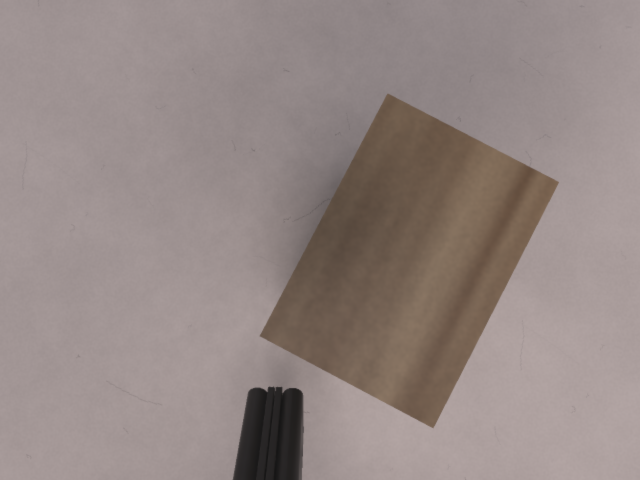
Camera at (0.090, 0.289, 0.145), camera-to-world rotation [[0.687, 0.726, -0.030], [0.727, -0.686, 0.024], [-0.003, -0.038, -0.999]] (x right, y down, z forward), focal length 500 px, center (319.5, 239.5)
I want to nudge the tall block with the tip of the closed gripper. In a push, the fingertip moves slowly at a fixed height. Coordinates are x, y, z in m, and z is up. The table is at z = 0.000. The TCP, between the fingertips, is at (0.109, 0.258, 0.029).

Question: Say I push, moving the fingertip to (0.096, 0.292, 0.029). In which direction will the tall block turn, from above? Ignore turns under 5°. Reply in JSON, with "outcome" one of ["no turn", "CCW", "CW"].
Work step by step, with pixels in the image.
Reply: The push goes from (276, 411) to (346, 270).
In the image, it goes mostly up.
The center of mass is at (381, 258).
The push's line passes left of the center of mass.
Pushing up, left of the center of mass, turns it clockwise.
Answer: {"outcome": "CW"}
